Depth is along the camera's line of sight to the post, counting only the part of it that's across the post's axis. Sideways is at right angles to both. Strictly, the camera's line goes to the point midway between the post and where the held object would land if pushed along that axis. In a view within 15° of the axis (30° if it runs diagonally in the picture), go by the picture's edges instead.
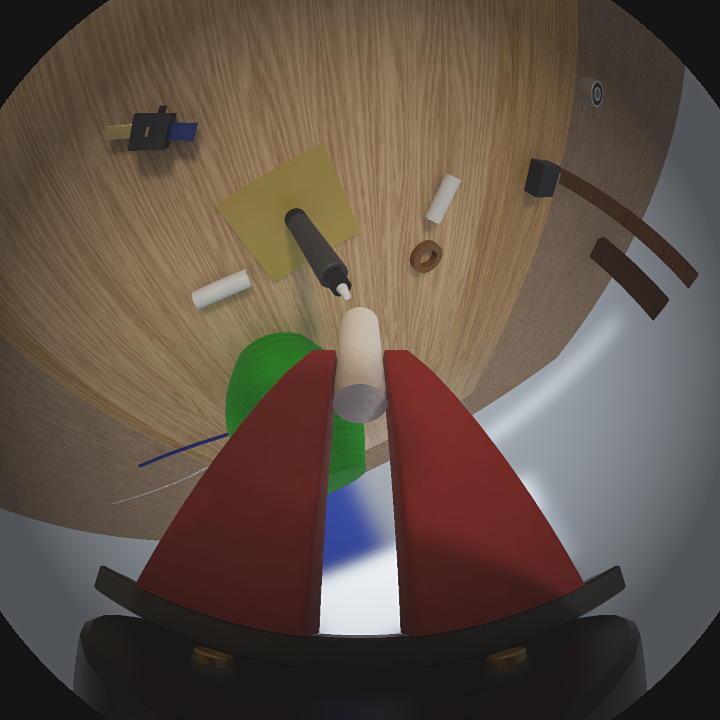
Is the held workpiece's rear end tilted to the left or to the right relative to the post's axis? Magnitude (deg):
Left, 14 deg
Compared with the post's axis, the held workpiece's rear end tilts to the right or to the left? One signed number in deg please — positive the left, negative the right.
14
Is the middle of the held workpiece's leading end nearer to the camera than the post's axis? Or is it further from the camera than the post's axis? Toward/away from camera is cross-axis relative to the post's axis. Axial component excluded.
Nearer
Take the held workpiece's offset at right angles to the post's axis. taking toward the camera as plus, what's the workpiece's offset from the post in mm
+2.7 mm
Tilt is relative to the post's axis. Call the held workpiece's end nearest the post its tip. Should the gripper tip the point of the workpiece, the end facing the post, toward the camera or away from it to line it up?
Toward the camera
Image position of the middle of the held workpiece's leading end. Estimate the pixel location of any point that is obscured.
(360, 323)
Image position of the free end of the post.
(347, 296)
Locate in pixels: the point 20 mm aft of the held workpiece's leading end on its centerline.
(360, 352)
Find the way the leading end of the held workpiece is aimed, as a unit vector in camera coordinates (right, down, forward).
[0.00, -0.58, 0.81]
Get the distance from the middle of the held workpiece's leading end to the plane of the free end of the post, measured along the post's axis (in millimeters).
18.6 mm
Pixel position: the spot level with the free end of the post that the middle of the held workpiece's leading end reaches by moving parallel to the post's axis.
(342, 295)
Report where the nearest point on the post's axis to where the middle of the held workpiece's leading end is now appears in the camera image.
(365, 324)
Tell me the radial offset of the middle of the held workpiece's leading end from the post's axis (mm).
3.1 mm
